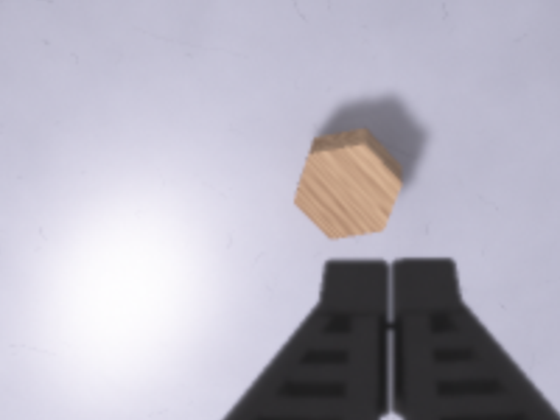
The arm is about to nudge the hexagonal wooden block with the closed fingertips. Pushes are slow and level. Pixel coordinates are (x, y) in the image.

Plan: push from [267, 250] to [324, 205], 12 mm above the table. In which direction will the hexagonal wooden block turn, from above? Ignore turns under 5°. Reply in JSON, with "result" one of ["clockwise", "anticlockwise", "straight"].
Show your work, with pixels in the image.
In the image, it goes mostly right.
The center of mass is at [348, 184].
The push's line passes through the center of mass.
Pushing right, through the center of mass, slides it with almost no turn.
Answer: {"result": "straight"}
